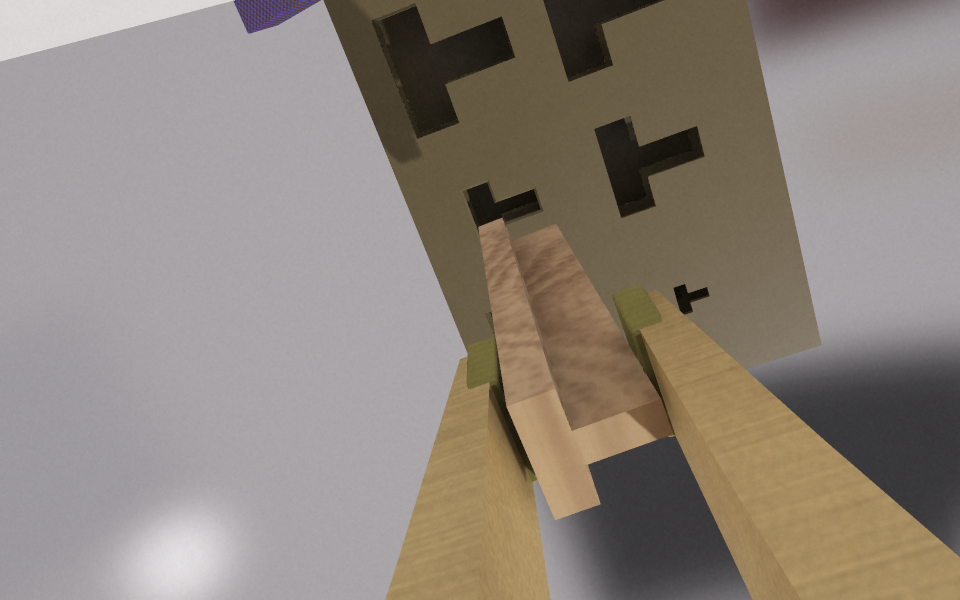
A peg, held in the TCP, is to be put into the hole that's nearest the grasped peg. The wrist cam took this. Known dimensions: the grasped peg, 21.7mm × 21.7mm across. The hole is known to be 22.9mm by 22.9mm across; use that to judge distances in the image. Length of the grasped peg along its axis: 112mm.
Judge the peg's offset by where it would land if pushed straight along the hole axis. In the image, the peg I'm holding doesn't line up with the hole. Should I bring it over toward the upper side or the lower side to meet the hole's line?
upper

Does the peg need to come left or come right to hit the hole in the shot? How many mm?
Left, 5 mm

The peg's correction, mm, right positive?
-5 mm

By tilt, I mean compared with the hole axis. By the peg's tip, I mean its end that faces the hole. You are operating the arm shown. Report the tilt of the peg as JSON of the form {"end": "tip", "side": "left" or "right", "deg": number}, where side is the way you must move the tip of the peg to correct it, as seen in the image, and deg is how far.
{"end": "tip", "side": "right", "deg": 2}

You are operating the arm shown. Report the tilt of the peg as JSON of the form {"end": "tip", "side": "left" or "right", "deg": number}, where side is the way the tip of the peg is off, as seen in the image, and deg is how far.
{"end": "tip", "side": "left", "deg": 2}
